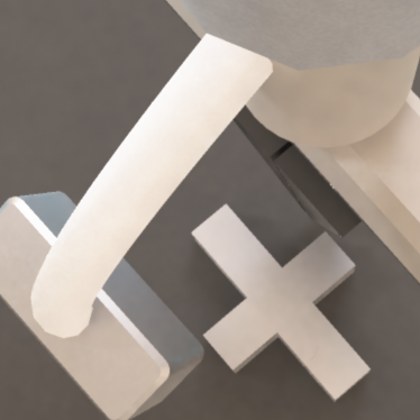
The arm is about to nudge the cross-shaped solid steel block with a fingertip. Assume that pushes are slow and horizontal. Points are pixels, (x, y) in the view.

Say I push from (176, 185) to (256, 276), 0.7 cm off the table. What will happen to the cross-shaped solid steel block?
It slides along with almost no turn.
